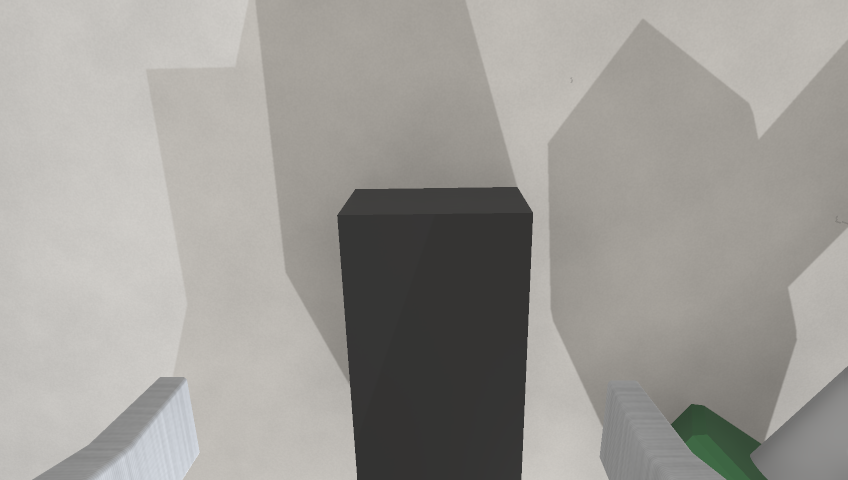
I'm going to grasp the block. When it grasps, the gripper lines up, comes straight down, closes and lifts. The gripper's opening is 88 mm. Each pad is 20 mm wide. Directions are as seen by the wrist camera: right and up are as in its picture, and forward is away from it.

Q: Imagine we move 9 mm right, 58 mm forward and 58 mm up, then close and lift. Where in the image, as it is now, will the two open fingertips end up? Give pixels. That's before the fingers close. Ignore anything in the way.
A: (297, 180) and (570, 179)

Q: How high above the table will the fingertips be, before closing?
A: 11 mm

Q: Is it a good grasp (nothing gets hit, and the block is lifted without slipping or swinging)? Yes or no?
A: Yes
